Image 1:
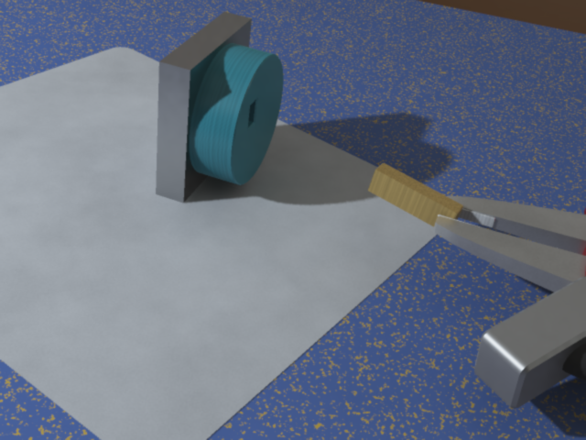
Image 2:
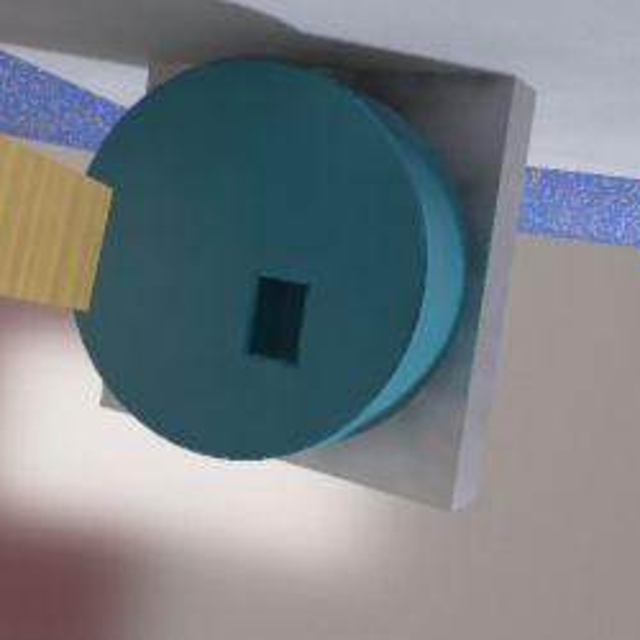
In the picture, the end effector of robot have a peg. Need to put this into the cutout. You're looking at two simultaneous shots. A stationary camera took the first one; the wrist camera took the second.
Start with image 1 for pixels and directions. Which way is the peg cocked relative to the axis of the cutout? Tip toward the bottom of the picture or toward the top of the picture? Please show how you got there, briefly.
Tip at (375, 176)
30 mm back along its center line: (428, 205)
If it were straight, that would be at (434, 193)
The difference has a component of 12.5 px toward the bottom of the picture
At about 2.07 px/mm, that's 12.5 / 2.07 = 6.0 mm
Its rear end leans asin(6.0 / 30) = 12° that way, so its tip points toward the top of the picture
Final answer: Up
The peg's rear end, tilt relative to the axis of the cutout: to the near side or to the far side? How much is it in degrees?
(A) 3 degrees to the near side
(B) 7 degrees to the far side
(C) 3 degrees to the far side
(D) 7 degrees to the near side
D
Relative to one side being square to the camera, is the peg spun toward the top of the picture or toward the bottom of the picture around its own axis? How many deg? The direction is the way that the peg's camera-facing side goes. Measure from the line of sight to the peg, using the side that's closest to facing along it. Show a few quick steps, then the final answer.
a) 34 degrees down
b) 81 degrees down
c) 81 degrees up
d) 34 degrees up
Across its tip, its midline runs from (371, 186) to (378, 166)
Square to the camera, that would run from (369, 187) to (381, 165)
So it's rolled about 34° toward the bottom of the picture
Final answer: a
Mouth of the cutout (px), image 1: (252, 114)
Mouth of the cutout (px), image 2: (275, 319)
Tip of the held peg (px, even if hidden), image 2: (66, 243)
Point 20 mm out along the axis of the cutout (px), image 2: (217, 320)
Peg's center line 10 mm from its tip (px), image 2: (22, 229)
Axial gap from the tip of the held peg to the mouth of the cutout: 69.6 mm
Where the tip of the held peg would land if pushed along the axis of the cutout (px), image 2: (325, 266)
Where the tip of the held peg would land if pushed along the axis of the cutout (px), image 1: (245, 138)
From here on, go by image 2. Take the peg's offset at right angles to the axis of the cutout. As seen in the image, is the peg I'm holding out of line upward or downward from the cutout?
upward
